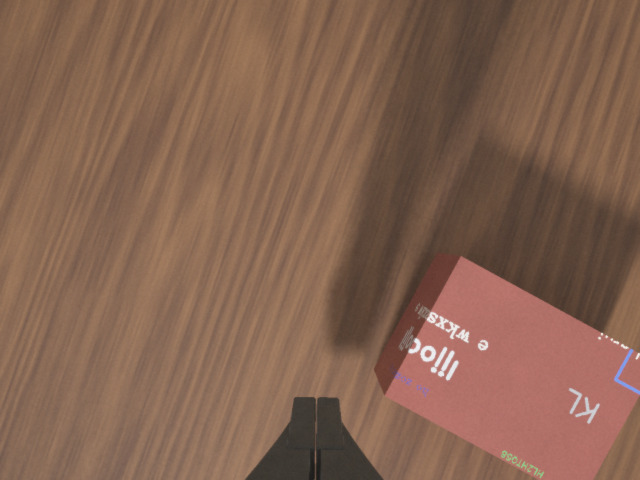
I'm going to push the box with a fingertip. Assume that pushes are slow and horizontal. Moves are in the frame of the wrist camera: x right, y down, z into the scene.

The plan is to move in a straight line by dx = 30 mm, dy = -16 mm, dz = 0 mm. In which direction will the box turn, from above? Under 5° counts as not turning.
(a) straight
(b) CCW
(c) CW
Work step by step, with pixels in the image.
The push goes from (315, 429) to (420, 372).
In the image, it goes mostly right.
The center of mass is at (502, 366). Projected to the push's height, it's at (509, 371).
The push's line passes above the center of mass.
Pushing right, above the center of mass, turns it clockwise.
Answer: c

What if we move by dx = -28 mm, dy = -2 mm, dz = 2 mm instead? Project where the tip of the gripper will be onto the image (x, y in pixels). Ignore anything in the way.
(219, 421)
